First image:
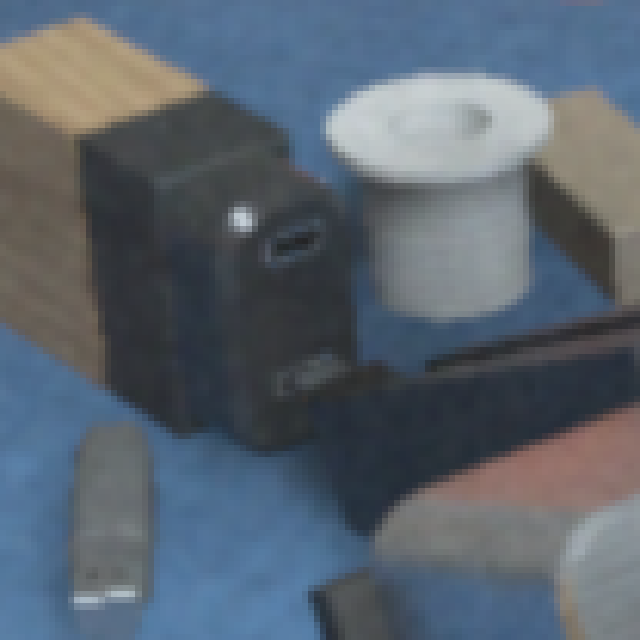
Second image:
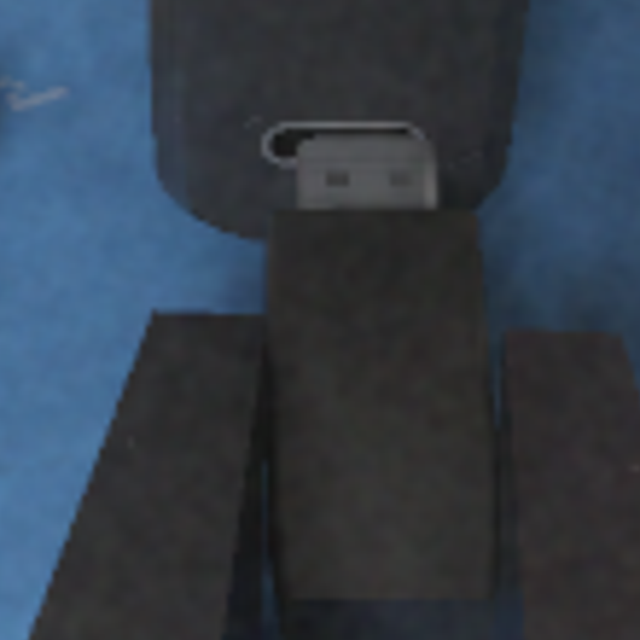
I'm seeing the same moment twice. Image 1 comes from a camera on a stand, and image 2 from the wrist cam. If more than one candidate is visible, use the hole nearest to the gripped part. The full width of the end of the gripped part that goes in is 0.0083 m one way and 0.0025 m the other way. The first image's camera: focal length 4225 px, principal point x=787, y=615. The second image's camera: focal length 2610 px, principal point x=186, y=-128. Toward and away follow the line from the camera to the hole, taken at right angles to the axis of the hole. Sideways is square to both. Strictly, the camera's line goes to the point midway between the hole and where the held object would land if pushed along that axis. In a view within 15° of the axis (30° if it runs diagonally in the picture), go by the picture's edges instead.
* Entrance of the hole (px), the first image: x=306, y=376
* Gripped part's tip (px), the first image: x=315, y=374
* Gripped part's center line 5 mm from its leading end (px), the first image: x=336, y=387
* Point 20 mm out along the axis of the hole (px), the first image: x=392, y=428
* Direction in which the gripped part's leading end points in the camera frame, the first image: [-0.64, -0.40, 0.66]
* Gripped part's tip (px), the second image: x=366, y=147
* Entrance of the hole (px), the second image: x=344, y=144
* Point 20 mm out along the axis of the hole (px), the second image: x=358, y=432
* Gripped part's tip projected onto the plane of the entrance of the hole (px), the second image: x=365, y=145
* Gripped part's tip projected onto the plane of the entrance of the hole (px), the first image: x=314, y=374
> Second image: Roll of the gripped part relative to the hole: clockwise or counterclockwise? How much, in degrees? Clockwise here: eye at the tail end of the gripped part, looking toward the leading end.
Counterclockwise, 2 deg
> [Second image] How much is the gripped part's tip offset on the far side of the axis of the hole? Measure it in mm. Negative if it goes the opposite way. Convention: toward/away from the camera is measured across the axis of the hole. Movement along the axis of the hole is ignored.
0
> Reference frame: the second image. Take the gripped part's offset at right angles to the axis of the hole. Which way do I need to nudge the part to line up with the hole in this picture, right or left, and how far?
Left, 1 mm
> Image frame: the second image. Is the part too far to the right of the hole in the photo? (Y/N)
Y
